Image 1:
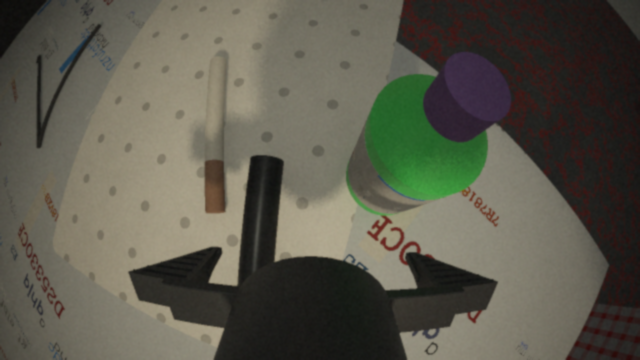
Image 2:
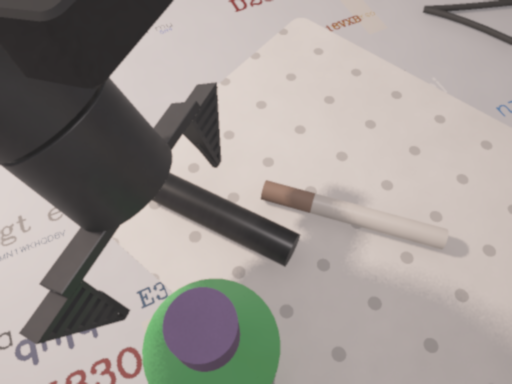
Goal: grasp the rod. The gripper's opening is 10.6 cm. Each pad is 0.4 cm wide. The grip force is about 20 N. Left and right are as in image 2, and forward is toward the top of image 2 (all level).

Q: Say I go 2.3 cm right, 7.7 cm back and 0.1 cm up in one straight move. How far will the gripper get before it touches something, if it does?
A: About 6.0 cm
